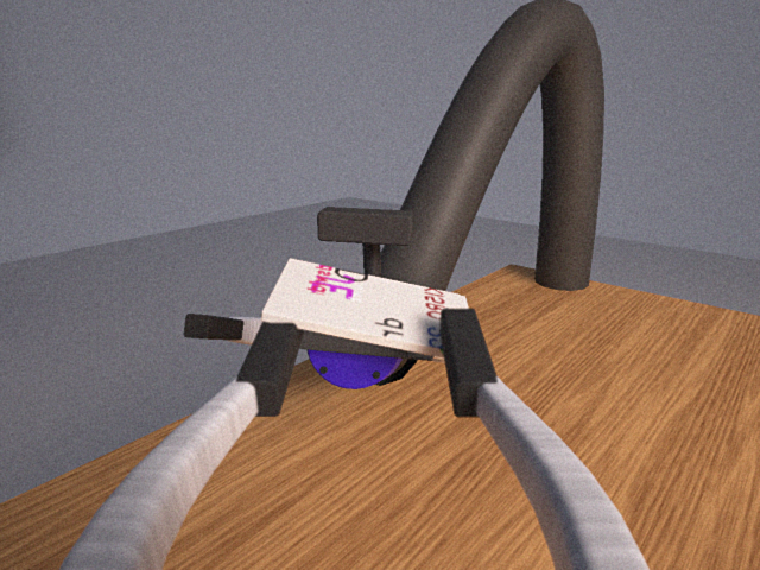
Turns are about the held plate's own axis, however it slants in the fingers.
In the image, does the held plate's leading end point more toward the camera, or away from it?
away
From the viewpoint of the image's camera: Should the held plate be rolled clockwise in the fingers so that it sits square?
no
